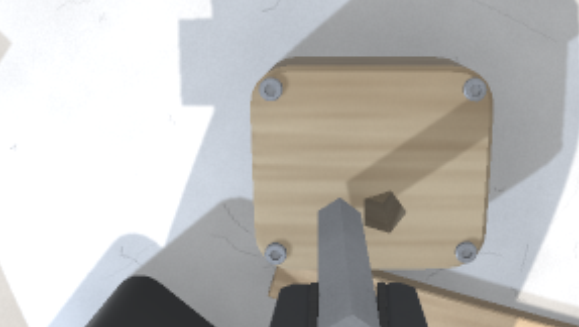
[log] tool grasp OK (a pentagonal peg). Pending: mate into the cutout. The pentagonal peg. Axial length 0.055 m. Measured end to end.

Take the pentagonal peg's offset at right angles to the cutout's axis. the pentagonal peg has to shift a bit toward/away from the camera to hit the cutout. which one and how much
away, 2.1 mm
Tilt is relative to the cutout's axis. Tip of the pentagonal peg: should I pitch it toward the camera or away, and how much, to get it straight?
Away, 3°
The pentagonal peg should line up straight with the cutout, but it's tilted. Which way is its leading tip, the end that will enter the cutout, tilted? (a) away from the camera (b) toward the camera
b
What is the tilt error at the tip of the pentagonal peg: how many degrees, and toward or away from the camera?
3° toward the camera
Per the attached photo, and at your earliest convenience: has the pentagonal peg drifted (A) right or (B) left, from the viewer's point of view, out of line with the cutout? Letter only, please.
B
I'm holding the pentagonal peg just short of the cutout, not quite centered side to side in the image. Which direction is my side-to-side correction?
Rightward.
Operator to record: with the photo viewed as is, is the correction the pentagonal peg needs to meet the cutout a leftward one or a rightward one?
Rightward
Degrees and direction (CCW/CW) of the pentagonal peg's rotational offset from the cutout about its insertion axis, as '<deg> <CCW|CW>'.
15 CCW
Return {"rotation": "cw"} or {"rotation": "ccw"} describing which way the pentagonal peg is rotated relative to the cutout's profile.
{"rotation": "ccw"}
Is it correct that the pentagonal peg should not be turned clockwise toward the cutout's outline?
No
